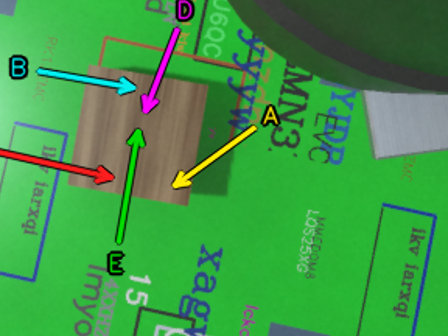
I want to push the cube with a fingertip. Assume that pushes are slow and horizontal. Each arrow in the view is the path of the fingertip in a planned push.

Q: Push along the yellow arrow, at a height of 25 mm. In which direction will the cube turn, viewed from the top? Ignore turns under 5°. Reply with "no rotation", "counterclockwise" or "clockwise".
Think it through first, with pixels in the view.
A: The push goes from [254, 127] to [175, 185].
In the view, it goes mostly left.
The center of mass is at [137, 132].
The push's line passes below the center of mass.
Pushing left, below the center of mass, turns it clockwise.
Answer: clockwise
